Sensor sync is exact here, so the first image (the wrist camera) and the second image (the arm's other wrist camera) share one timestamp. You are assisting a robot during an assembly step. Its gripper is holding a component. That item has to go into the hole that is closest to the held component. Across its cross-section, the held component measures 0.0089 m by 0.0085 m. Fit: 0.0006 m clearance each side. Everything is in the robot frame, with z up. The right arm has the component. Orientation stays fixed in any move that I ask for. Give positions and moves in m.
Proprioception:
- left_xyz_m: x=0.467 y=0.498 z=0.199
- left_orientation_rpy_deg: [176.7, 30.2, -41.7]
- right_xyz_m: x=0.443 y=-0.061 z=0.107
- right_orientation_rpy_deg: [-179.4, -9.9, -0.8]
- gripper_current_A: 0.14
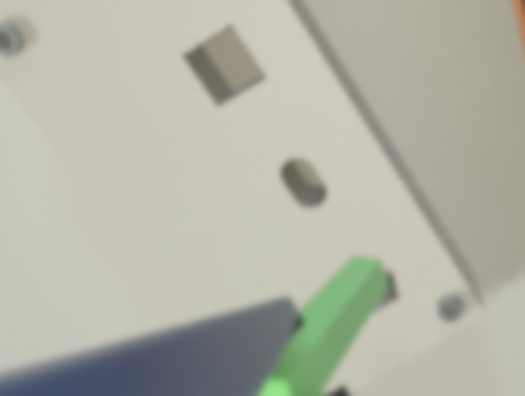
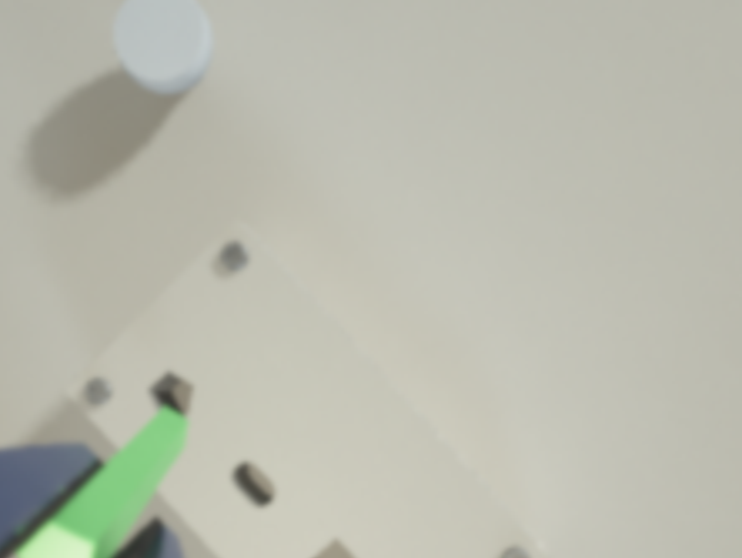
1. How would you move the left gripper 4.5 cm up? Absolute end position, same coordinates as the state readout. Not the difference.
x=0.467 y=0.498 z=0.244
